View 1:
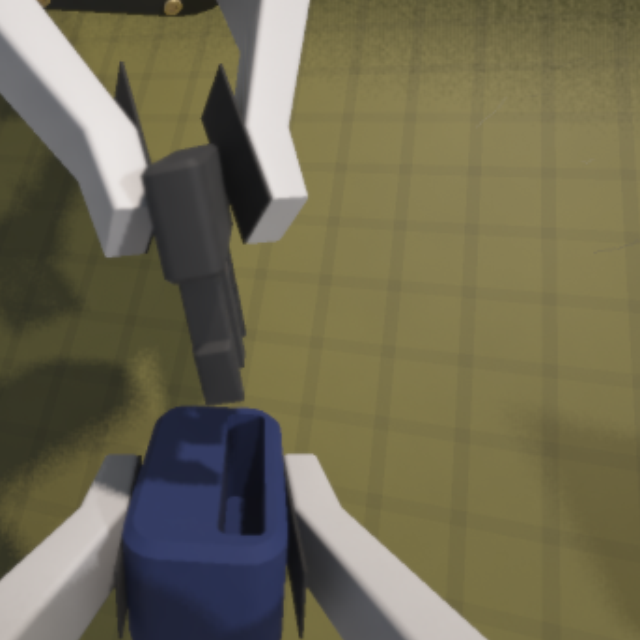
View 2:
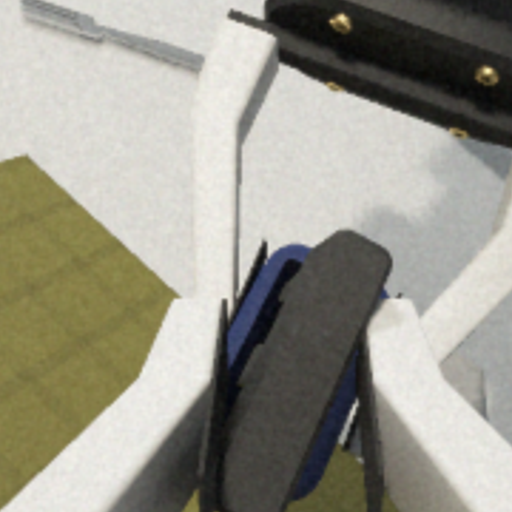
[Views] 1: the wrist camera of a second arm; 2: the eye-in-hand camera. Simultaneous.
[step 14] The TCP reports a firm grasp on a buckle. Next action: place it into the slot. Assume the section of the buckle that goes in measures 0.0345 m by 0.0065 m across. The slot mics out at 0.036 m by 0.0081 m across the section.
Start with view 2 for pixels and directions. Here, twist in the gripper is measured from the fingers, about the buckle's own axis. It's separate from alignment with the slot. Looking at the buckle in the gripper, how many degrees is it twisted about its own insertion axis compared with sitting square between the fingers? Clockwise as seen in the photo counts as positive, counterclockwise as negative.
26.2°

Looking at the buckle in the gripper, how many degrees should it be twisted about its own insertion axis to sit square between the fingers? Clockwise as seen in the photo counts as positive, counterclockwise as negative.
-26.2°

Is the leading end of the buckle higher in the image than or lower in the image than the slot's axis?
Lower

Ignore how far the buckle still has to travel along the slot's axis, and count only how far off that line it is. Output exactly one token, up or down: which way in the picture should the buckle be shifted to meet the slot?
up

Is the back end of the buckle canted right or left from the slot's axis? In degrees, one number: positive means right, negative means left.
9.6

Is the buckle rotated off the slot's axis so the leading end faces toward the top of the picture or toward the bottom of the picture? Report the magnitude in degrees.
Up, 6.5 deg

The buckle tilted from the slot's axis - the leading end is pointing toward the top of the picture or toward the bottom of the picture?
Up
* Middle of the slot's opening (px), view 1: [244, 465]
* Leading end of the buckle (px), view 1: [228, 363]
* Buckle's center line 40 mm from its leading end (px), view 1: [184, 155]
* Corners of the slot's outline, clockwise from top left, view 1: [228, 413], [264, 415], [266, 536], [216, 533]
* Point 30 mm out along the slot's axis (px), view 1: [247, 321]
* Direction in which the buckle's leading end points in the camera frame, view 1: [0.20, 0.94, 0.28]
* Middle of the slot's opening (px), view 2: [263, 346]
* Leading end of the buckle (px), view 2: [262, 373]
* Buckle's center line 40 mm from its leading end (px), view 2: [308, 371]
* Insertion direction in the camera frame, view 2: [-0.03, 0.46, 0.89]
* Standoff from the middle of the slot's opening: 1.8 cm
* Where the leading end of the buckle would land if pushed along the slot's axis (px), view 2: [264, 386]
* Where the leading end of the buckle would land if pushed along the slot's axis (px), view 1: [227, 444]

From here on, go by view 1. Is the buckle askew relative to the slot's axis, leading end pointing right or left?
Right

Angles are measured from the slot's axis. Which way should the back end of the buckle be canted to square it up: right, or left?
It should be canted right.
